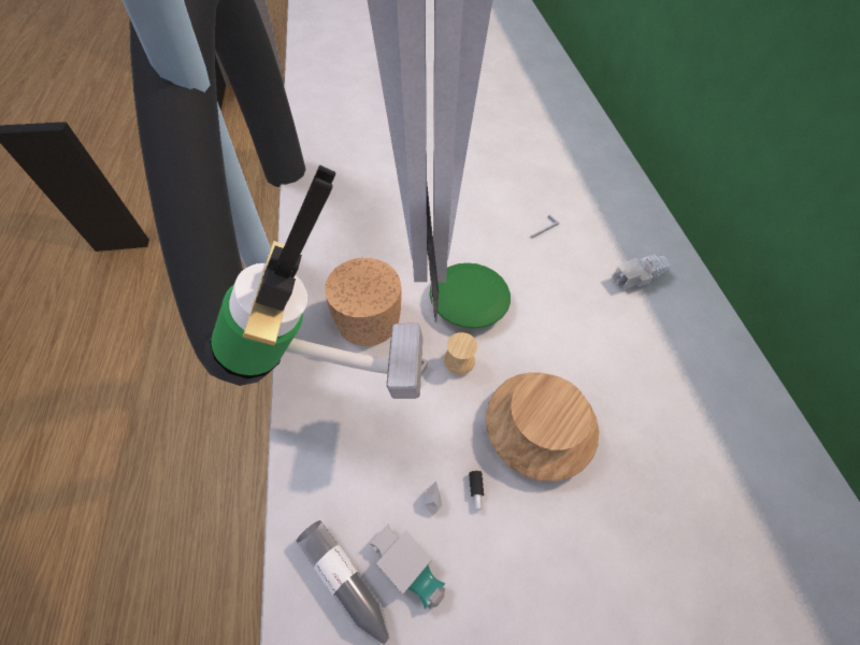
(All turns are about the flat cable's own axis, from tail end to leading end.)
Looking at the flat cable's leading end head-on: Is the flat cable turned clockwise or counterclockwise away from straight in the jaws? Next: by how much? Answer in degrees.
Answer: clockwise, 6°
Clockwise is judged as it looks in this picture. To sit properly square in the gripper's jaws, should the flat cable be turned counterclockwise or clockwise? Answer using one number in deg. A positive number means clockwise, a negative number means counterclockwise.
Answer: 6
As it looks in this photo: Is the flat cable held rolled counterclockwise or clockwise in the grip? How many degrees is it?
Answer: counterclockwise, 6°
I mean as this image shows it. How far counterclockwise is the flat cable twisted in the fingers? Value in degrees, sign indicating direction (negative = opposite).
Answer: 6
